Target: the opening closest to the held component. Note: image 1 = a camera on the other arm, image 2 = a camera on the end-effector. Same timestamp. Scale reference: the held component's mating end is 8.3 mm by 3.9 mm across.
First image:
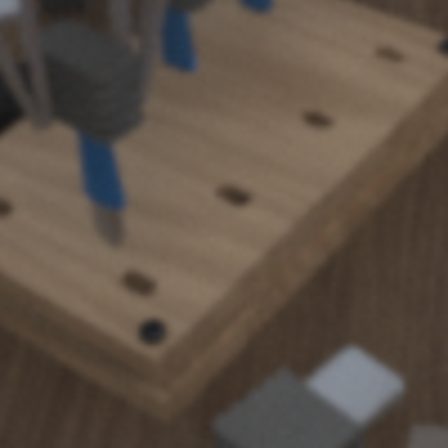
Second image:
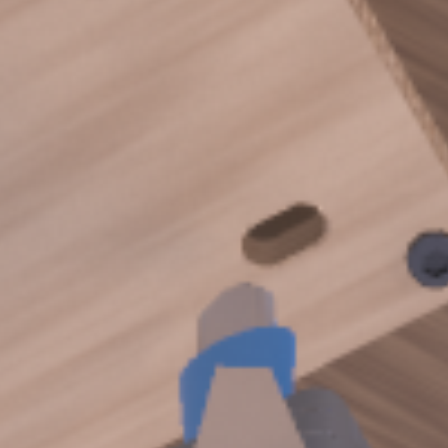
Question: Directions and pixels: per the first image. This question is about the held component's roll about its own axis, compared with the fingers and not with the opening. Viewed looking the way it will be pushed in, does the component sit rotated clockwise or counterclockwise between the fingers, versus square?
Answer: counterclockwise
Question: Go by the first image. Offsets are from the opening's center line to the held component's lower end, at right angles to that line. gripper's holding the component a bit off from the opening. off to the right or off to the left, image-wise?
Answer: to the left
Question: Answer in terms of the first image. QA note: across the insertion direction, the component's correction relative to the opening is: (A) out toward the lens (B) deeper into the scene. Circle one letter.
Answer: A
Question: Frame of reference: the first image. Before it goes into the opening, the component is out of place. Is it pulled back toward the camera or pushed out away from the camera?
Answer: Pushed out
